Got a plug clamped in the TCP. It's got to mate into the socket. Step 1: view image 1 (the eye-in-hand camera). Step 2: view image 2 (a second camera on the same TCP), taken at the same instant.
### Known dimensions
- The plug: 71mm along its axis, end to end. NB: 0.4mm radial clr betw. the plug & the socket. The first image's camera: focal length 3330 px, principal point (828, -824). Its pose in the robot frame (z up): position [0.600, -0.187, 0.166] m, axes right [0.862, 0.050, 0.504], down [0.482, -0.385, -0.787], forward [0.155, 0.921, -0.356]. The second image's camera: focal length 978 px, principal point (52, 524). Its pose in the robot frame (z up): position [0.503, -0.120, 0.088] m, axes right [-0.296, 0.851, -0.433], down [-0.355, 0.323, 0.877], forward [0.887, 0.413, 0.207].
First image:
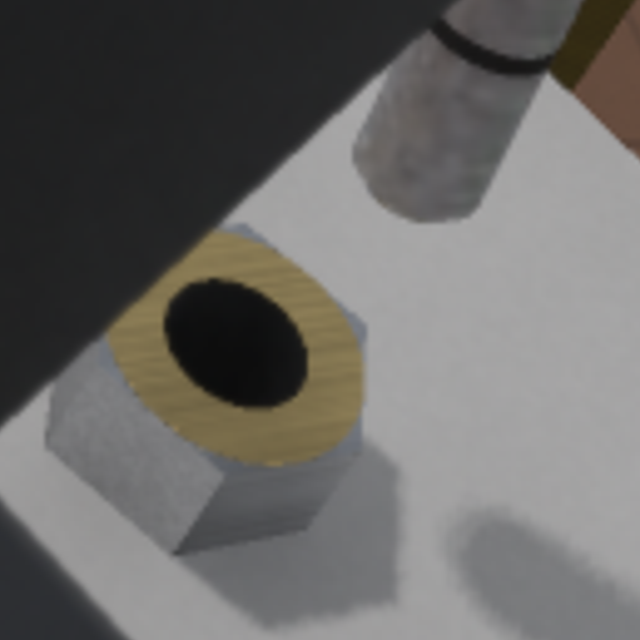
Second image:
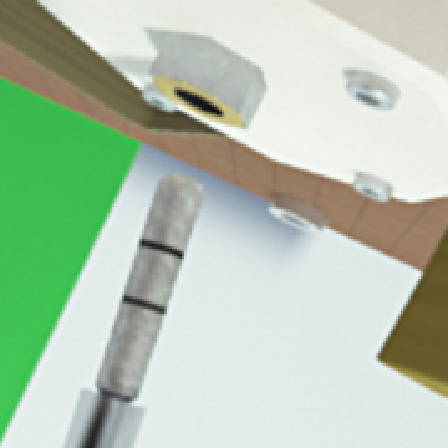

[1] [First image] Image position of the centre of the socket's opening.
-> (236, 343)

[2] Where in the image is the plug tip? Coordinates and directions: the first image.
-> (408, 190)

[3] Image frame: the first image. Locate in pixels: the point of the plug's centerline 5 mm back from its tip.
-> (452, 101)

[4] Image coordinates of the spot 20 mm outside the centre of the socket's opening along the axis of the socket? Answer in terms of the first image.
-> (442, 33)

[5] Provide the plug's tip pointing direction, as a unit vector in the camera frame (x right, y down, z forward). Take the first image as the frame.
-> [-0.42, 0.87, 0.25]

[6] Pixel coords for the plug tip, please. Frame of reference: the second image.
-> (183, 179)

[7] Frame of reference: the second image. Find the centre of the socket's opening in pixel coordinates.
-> (198, 102)

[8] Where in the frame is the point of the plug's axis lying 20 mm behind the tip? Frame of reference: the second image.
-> (136, 327)

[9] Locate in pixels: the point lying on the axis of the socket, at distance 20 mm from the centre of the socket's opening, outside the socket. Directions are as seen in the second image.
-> (127, 251)

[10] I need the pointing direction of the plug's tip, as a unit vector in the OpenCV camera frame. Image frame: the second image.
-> [0.30, -0.94, -0.17]

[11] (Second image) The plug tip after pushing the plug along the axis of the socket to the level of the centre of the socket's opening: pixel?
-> (212, 119)

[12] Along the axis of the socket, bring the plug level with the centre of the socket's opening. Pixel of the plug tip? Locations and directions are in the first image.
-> (327, 311)

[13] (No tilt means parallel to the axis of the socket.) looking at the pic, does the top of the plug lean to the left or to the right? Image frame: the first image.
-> left

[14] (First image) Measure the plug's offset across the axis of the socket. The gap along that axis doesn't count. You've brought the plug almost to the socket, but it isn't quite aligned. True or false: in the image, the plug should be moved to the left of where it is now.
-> True

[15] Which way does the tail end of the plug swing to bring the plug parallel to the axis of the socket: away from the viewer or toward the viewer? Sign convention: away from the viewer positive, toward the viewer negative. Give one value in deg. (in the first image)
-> -6

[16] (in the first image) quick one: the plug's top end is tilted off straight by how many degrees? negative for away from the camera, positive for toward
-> -6°

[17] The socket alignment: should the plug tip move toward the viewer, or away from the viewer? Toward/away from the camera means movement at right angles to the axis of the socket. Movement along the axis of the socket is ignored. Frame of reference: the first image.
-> toward

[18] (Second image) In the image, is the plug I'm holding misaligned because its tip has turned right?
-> No

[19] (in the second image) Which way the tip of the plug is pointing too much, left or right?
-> It points too much to the left.
